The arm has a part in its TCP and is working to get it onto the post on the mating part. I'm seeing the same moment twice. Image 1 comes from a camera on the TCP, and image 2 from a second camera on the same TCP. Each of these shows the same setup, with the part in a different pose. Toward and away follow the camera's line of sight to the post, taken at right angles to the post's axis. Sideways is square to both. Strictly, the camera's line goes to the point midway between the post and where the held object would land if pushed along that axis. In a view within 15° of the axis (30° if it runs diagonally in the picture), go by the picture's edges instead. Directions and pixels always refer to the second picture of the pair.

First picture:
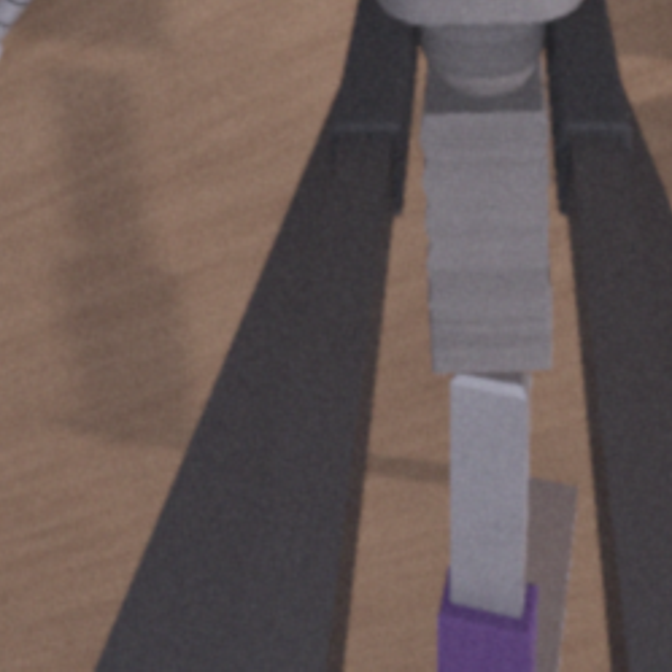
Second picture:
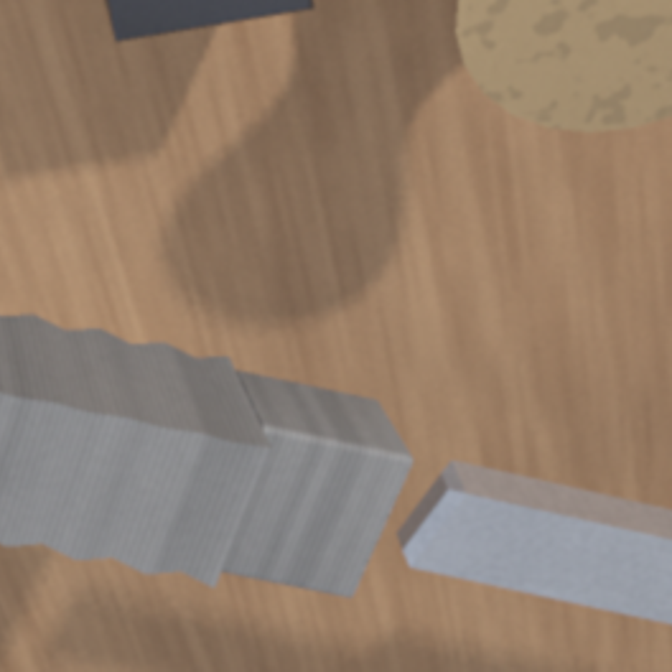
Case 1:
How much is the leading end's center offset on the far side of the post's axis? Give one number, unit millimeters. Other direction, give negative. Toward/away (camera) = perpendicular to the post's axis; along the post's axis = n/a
0.1
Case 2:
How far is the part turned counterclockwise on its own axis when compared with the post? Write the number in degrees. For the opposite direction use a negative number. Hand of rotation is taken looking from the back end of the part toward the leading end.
11.8
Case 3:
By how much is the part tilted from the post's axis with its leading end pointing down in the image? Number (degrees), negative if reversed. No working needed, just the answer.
-0.8

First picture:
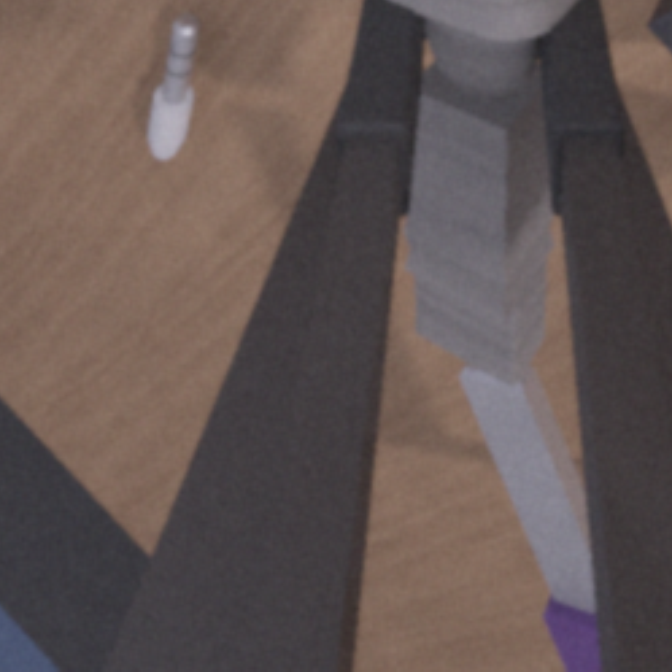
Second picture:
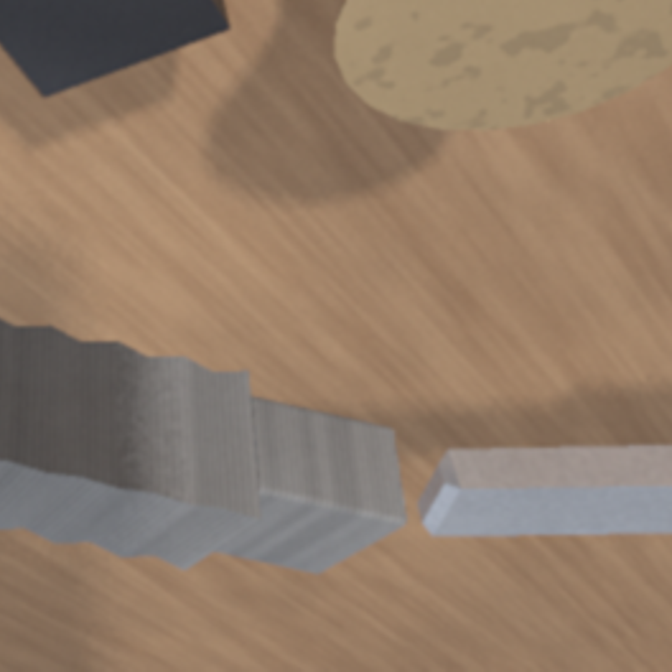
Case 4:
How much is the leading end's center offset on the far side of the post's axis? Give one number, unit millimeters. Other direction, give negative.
-1.5
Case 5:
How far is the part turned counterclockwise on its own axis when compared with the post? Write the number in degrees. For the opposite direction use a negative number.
-3.6
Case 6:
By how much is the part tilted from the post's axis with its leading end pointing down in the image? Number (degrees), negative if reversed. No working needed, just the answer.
11.8
